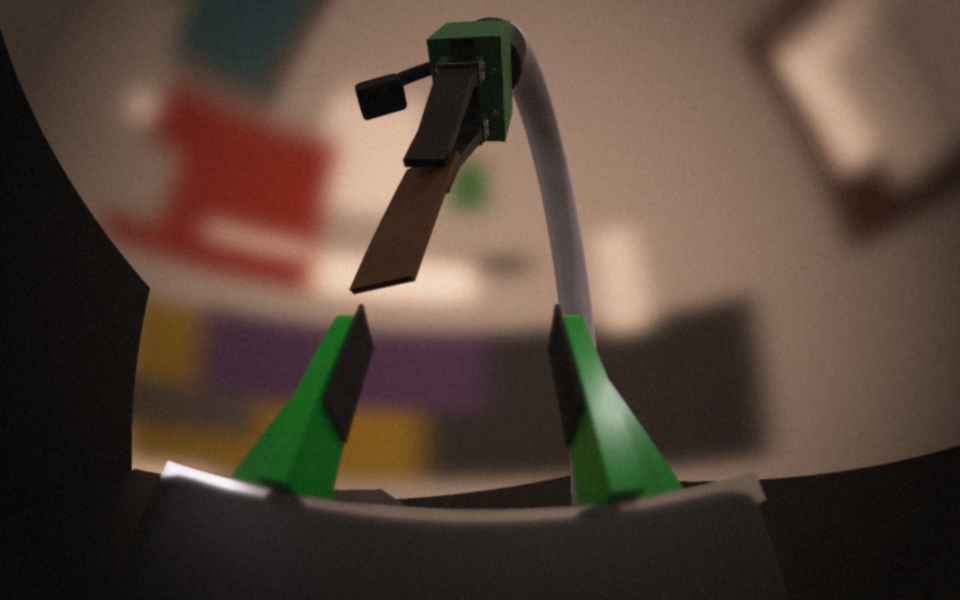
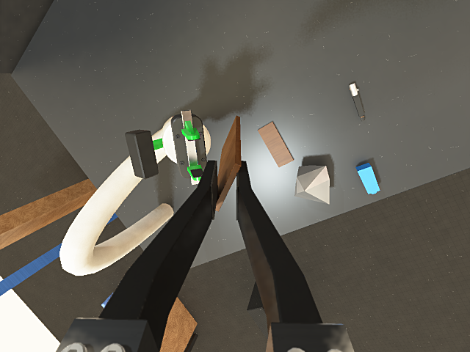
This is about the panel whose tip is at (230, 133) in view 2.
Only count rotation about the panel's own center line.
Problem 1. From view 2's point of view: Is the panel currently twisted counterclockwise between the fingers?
no
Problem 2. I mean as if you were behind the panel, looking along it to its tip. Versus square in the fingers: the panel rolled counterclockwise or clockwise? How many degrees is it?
22 deg clockwise
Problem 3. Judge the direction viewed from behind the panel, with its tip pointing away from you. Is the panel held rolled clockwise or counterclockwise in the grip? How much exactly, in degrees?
22 deg clockwise
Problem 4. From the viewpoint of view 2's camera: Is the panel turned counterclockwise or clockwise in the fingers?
clockwise
